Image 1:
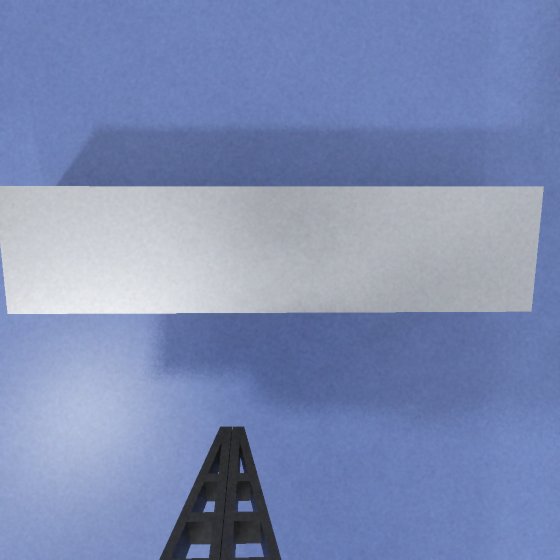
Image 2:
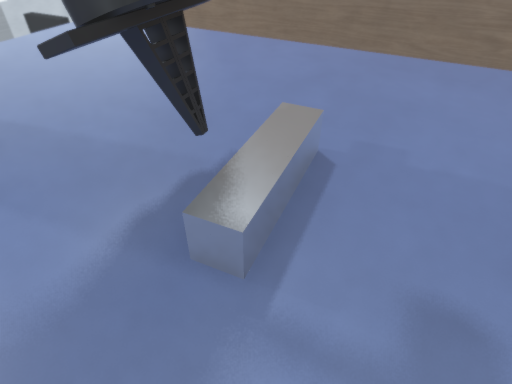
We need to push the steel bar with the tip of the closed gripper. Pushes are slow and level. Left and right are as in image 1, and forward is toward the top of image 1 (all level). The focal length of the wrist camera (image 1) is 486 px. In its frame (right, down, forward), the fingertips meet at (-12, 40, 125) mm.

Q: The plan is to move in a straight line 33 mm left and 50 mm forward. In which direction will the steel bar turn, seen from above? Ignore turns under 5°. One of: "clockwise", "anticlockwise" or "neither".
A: clockwise

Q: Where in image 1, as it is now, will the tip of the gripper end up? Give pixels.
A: (88, 238)

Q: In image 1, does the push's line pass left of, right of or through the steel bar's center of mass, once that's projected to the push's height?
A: Left of it

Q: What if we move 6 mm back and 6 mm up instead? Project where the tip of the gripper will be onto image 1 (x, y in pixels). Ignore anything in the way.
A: (231, 468)
